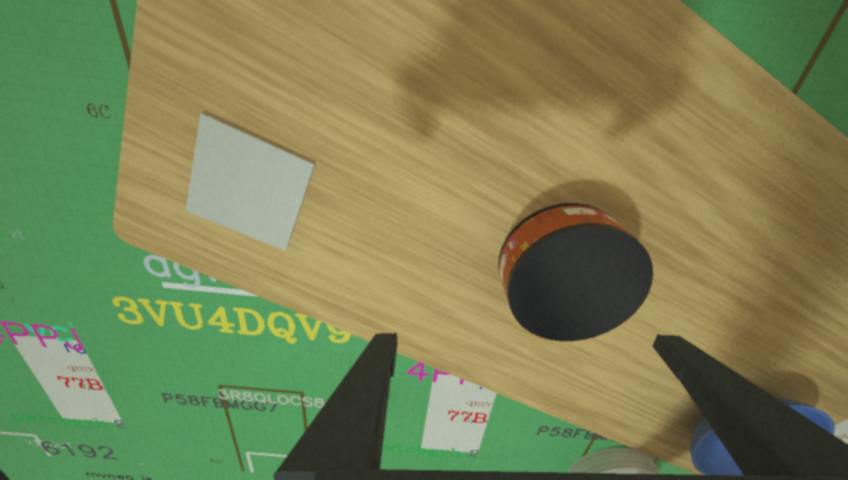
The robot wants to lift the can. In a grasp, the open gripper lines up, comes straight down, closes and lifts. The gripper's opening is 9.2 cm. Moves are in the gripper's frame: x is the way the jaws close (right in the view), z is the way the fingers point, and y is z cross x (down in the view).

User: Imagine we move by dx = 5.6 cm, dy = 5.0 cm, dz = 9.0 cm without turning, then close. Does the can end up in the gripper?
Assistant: Yes

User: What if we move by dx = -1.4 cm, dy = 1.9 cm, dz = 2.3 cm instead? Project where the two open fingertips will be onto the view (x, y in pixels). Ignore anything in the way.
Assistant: (373, 331) and (578, 332)

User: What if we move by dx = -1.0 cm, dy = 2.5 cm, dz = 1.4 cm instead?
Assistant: (381, 356) and (593, 358)
